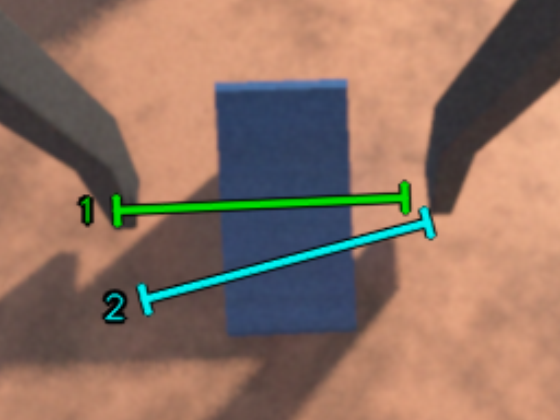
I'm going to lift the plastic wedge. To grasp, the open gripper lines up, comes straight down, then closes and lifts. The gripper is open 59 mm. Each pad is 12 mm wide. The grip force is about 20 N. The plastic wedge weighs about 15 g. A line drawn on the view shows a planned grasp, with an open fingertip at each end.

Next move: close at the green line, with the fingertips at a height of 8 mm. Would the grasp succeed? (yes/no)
yes
